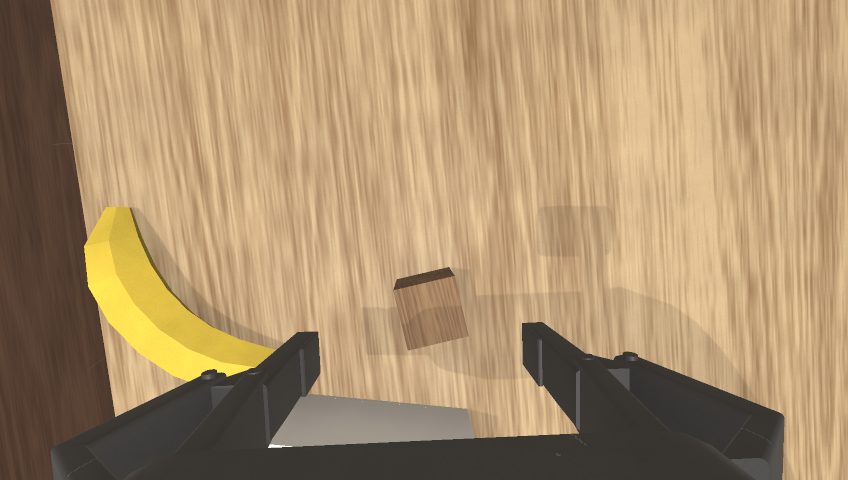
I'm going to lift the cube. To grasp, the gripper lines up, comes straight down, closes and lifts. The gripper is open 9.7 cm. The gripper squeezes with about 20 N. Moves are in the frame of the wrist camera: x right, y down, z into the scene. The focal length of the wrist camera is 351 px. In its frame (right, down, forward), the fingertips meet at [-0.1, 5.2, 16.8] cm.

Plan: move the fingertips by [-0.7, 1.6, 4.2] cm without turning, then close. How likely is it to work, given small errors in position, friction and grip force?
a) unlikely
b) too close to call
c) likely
a
